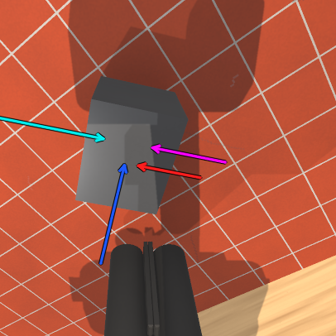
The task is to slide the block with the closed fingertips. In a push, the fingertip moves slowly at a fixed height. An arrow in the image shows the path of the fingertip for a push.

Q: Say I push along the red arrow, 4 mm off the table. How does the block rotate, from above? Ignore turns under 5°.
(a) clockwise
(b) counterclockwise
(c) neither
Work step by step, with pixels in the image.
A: The push goes from (200, 177) to (138, 165).
In the image, it goes mostly left.
The center of mass is at (127, 143). Projected to the push's height, it's at (128, 132).
The push's line passes below the center of mass.
Pushing left, below the center of mass, turns it clockwise.
Answer: a
